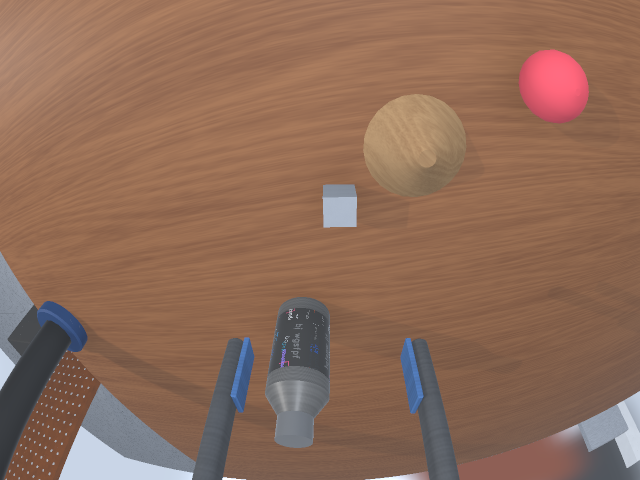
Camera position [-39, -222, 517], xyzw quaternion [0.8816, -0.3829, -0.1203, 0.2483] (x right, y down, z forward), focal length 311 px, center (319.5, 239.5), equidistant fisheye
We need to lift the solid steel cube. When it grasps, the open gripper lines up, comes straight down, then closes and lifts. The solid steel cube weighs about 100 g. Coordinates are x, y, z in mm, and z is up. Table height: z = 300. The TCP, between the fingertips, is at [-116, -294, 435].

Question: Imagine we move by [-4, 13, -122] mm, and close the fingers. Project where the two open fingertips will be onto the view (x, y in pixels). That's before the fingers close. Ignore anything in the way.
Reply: [267, 207] and [354, 206]

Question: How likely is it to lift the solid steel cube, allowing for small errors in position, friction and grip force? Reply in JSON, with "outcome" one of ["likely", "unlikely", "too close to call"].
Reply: {"outcome": "too close to call"}

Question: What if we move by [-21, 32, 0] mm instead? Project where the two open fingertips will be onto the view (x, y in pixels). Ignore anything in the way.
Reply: [168, 329] and [313, 338]

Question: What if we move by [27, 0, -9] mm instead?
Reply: [294, 300] and [449, 297]

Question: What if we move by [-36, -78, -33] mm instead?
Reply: [327, 382] and [419, 379]

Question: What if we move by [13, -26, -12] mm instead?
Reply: [318, 341] and [449, 336]
